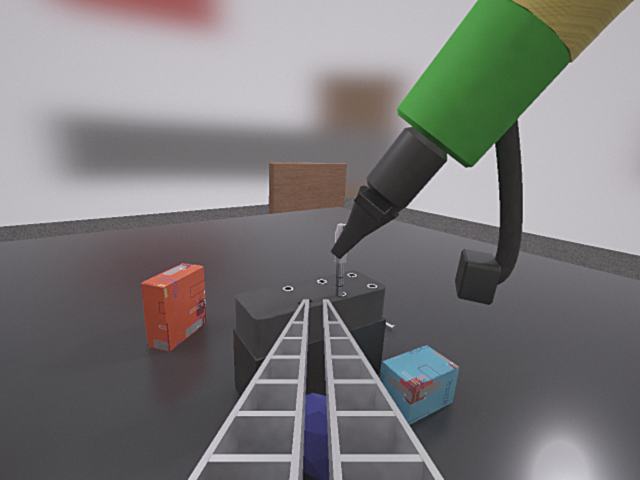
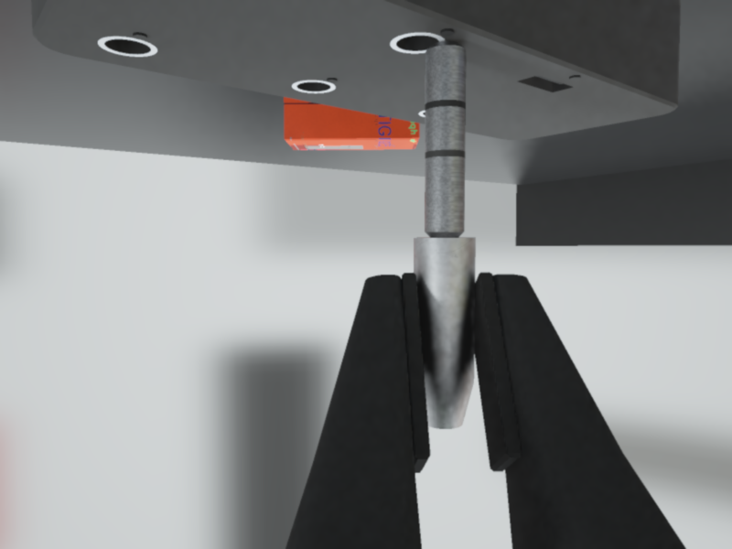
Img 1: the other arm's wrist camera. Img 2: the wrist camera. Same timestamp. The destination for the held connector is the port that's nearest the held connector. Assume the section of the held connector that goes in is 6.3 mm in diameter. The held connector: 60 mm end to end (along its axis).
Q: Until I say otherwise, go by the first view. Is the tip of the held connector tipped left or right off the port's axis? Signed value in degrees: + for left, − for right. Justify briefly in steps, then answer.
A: Tip at (339, 295)
50 mm back along its center line: (341, 237)
If it were straight, that would be at (342, 237)
The difference has a component of 1.6 px left
At about 1.27 px/mm, that's 1.6 / 1.27 = 1.3 mm
Its tail end leans asin(1.3 / 50) = 1° that way, so its tip points right
So: -1

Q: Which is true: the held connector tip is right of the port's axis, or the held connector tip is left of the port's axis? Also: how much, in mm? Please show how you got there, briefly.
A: Tip at (339, 295), port at (340, 293)
Gap along the axis ≈ 0.2 mm
Pushed straight in, it lands at (339, 295)
Its miss has a component of 1.8 px left
Scale that way ≈ 1.2 px/mm
Offset = 1.8 / 1.2 = 1.5 mm
So: Left, 1.5 mm

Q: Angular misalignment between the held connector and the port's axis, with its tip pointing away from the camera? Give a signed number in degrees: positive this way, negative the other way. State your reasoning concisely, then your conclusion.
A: If it were straight, the held connector would be seen about 65° from end-on
It's seen about 65° from end-on
Its tail end leans 65 - 65 = 0°
So: 0

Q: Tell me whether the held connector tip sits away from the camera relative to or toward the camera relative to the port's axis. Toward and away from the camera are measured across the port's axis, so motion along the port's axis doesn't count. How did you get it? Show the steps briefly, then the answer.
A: The first view: tip at (339, 295), port at (340, 293)
The second view: tip at (445, 45), port at (417, 43)
Let g be the gap along the axis, d the offset away from the first view's camera, and s the offset to the right in the first view
s ≈ -1.5 mm
In the first view it looks -1.6 mm out along the axis: 0.91 g + 0.42 d = -1.6
In the second view it looks 4.4 mm across the axis (right is positive): -0.99 d - 0.14 s = 4.4
Solving: g = 0.2 mm, d = -4.2 mm
So: Toward
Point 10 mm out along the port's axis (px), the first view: (341, 282)
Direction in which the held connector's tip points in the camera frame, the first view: [-0.02, 0.96, 0.27]
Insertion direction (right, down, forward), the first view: [-0.04, 0.96, 0.28]
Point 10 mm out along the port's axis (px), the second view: (417, 108)
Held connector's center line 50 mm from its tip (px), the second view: (443, 360)
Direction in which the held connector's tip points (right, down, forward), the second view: [0.00, -1.00, -0.08]
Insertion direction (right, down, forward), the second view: [0.00, -1.00, -0.05]
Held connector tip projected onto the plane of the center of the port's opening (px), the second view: (445, 44)
